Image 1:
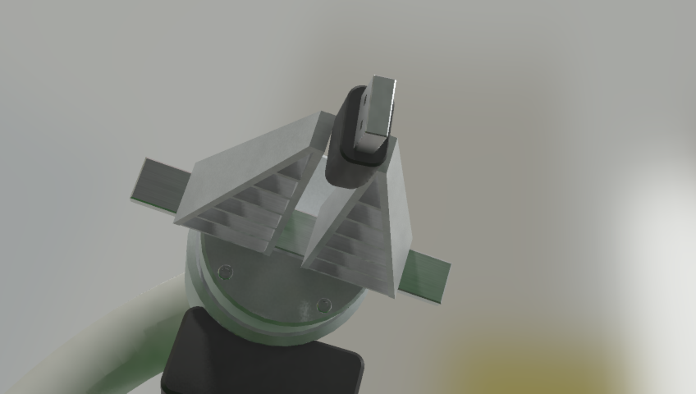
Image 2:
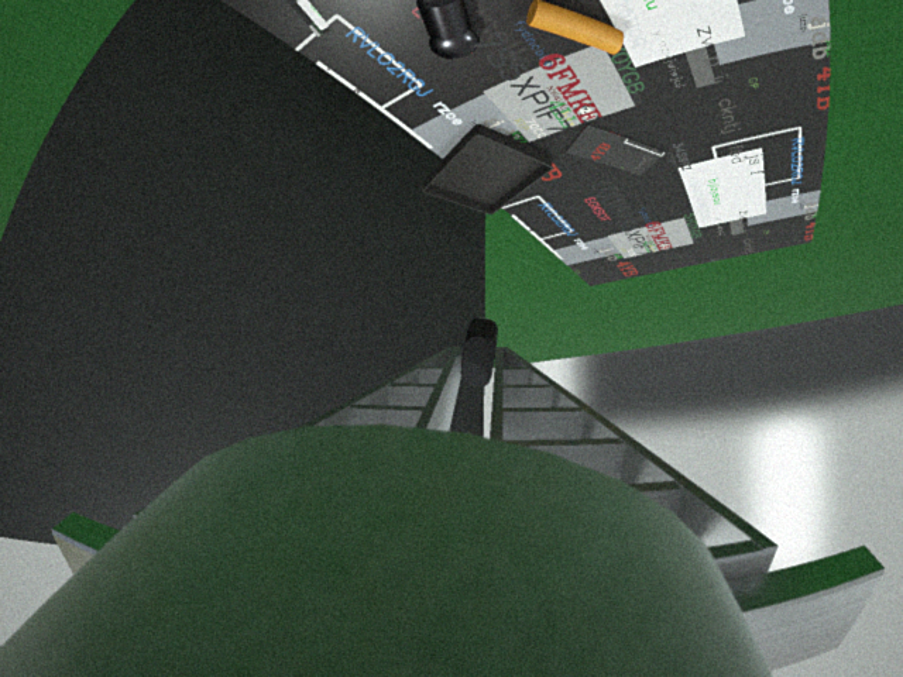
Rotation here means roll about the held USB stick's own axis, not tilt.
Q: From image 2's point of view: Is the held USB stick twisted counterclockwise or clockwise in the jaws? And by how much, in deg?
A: 8.5 degrees clockwise

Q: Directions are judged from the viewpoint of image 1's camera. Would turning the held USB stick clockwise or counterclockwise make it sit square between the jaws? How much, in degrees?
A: 8.5 degrees clockwise

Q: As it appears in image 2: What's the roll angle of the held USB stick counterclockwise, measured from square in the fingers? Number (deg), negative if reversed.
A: -8.5
